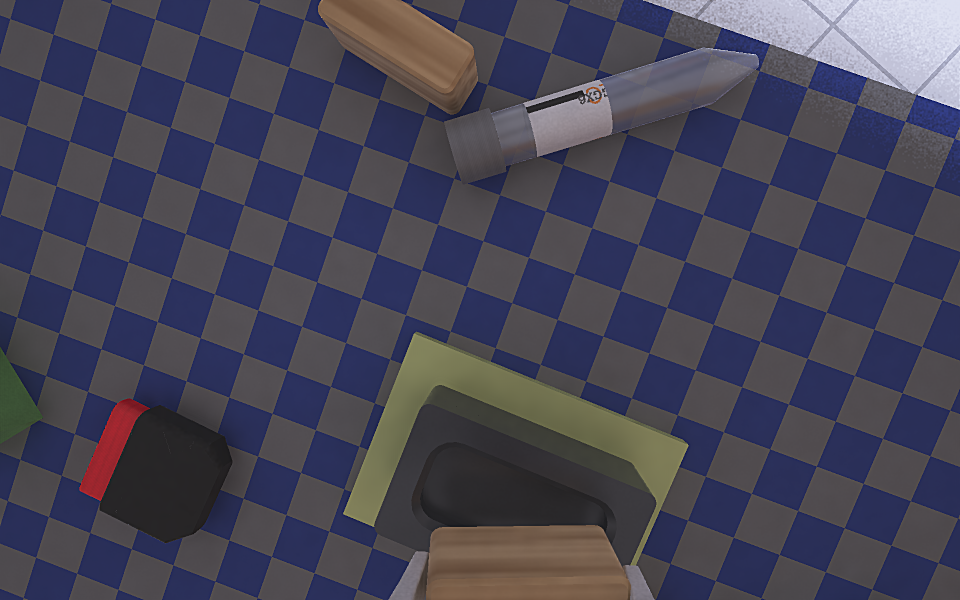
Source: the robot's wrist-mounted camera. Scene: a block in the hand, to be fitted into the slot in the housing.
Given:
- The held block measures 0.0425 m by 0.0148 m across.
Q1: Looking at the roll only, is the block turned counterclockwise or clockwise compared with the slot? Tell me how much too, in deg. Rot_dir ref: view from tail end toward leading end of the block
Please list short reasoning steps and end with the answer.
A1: Across its leading end, its midline runs from (434, 553) to (599, 550)
Matched to the slot, that would run from (440, 525) to (592, 578)
So it's rolled about 21° counterclockwise
Answer: Counterclockwise, 21°
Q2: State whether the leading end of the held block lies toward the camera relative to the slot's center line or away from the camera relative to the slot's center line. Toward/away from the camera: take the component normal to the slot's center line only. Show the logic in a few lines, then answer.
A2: Leading end at (517, 552), slot at (513, 514)
Gap along the axis ≈ 8.8 mm
Pushed straight in, it lands at (516, 534)
Its miss has a component of 19.8 px away from the camera
Scale that way ≈ 3.74 px/mm
Offset = 19.8 / 3.74 = 5.3 mm
Answer: Away
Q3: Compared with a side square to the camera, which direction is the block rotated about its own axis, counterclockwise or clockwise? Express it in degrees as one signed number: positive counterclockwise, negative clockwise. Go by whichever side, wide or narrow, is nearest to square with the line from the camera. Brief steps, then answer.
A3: Across its leading end, its midline runs from (434, 553) to (599, 550)
Square to the camera, that would run from (436, 569) to (598, 535)
So it's rolled about 12° clockwise
Answer: -12
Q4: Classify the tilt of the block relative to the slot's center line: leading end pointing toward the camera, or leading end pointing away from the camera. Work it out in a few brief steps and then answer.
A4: If it were straight, the block would be seen about 29° from end-on
It's seen about 33° from end-on
Its tail end leans 33 - 29 = 4° away from the camera, so its leading end points toward the camera
Answer: Toward
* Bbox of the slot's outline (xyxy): [419, 451, 608, 577]
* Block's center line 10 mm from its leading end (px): (522, 578)
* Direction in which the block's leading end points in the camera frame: [-0.05, -0.13, 0.99]
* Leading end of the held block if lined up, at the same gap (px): (513, 531)
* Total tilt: 7°
